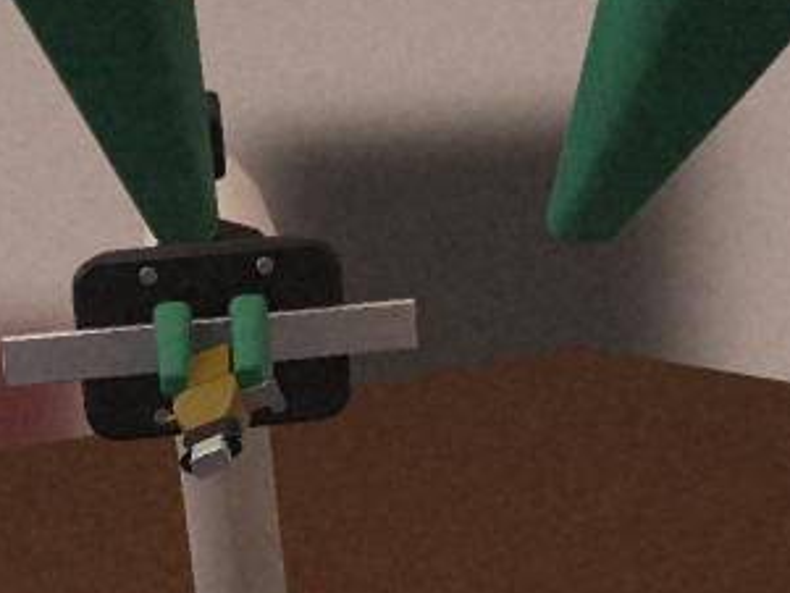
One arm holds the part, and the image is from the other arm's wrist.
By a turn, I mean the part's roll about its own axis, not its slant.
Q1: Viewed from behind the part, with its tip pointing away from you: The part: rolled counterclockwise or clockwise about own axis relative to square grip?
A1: clockwise
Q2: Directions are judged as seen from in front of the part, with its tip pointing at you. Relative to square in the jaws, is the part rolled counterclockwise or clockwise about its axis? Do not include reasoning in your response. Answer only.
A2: counterclockwise
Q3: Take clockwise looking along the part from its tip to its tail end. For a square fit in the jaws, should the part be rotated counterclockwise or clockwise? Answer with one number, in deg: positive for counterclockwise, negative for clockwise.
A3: -17
